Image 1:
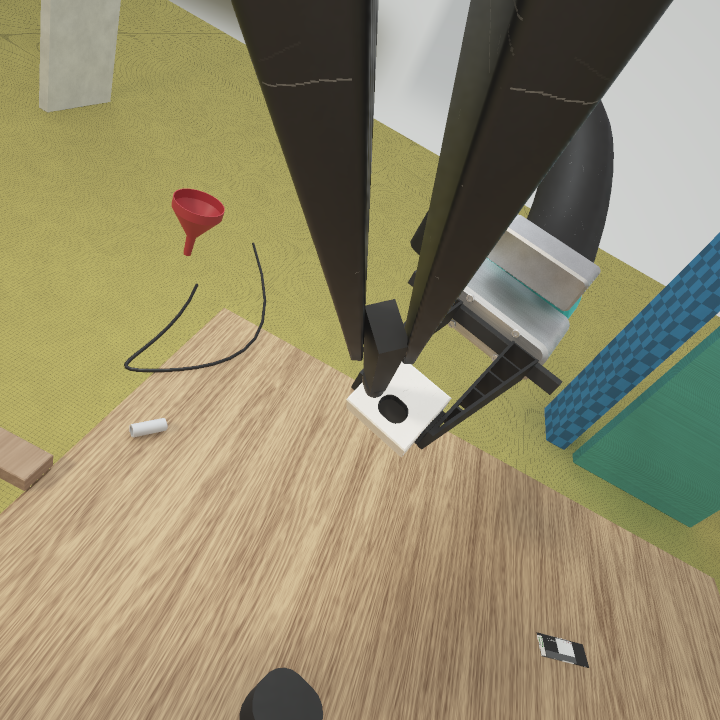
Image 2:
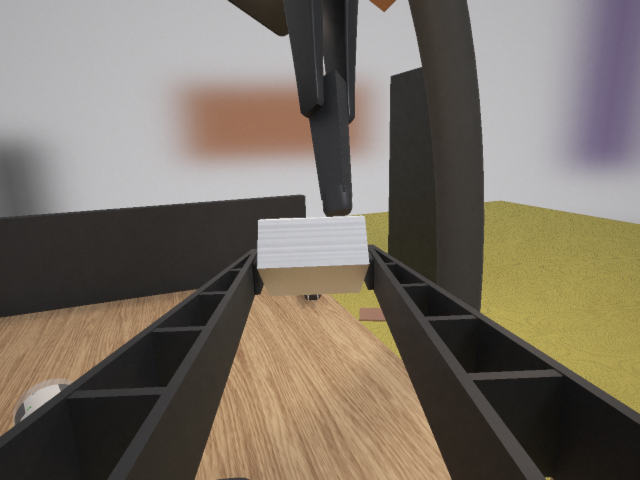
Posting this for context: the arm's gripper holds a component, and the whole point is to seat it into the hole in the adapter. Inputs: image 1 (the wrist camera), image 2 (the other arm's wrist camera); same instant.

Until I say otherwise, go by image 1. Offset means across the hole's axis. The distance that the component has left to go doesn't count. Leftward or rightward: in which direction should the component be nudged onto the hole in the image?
Rightward
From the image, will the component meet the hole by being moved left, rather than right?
No
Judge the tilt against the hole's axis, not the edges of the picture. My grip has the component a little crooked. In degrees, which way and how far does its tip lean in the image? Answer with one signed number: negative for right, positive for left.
2.1°
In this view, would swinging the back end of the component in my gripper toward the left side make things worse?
No
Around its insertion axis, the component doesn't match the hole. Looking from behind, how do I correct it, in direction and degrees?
Counter-clockwise by 32.5°
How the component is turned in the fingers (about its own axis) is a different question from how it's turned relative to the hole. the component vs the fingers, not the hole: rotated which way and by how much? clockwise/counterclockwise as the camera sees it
counterclockwise, 18.9°
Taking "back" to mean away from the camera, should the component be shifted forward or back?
forward
